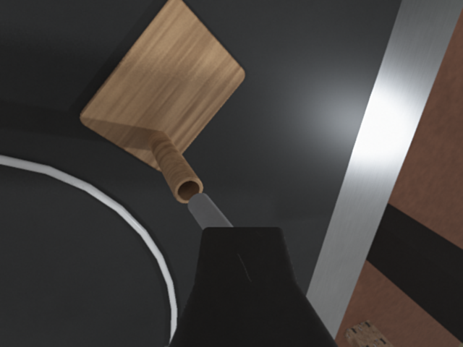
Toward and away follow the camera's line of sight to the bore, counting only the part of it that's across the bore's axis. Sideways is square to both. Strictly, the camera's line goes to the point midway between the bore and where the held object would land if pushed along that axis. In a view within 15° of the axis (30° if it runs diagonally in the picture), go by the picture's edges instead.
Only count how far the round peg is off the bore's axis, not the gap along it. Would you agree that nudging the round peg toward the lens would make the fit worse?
No
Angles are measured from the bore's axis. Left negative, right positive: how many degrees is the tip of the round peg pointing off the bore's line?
-3°
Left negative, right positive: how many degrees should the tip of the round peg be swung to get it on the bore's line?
3°
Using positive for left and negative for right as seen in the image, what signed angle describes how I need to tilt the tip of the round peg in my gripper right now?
-3°
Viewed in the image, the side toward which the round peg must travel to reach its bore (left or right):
Left
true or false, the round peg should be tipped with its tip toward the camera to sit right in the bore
false
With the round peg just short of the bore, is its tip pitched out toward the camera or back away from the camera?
Out toward the camera
